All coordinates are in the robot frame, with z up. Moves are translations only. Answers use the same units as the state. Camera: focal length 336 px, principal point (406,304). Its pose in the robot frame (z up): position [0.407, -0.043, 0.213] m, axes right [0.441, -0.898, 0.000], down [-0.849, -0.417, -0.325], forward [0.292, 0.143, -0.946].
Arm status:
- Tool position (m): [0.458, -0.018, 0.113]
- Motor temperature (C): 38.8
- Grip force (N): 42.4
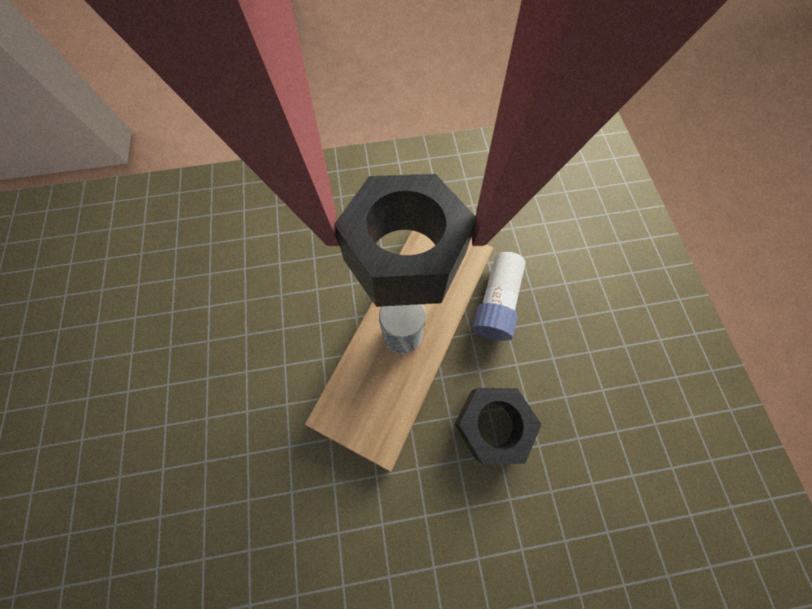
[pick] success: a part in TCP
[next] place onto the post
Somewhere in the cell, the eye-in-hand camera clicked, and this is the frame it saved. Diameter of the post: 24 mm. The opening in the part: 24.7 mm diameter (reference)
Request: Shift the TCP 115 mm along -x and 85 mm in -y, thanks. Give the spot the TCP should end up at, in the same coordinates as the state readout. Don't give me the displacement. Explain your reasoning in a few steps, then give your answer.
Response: Now at [0.458, -0.018, 0.113]
Move by [-0.115, -0.085, 0.000]
x: 0.458 - 0.115 = 0.343
y: -0.018 - 0.085 = -0.103
z: 0.113 + 0.000 = 0.113
Final answer: [0.343, -0.103, 0.113]
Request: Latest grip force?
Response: 42.4 N
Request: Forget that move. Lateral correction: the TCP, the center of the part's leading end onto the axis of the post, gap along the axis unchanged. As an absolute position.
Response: [0.451, -0.020, 0.113]
